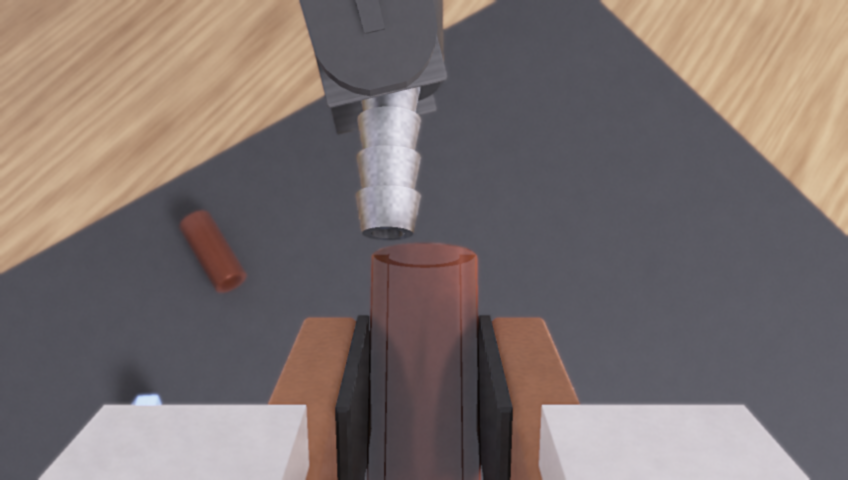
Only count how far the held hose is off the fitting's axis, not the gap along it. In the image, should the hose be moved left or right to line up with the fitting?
Left
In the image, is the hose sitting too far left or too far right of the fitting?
Right
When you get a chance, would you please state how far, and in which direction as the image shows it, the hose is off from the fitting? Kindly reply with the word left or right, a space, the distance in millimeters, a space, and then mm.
right 5.4 mm
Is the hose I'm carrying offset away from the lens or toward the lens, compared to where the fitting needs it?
It's offset toward the lens.
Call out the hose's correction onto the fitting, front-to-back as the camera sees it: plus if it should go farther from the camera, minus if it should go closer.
+5.5 mm
